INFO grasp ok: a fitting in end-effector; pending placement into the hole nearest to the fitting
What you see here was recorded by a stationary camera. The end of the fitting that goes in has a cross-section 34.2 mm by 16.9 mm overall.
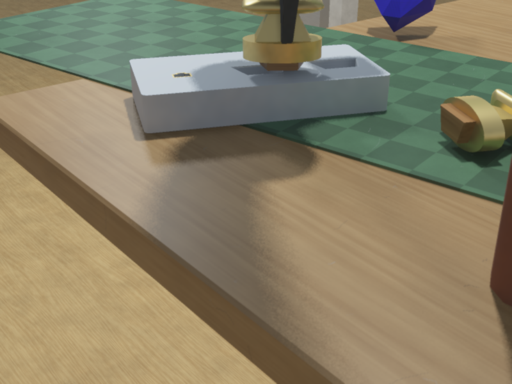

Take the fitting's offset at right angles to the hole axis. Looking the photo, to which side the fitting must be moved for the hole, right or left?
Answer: Left

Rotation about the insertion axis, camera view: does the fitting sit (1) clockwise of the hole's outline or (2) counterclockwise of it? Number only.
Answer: 1
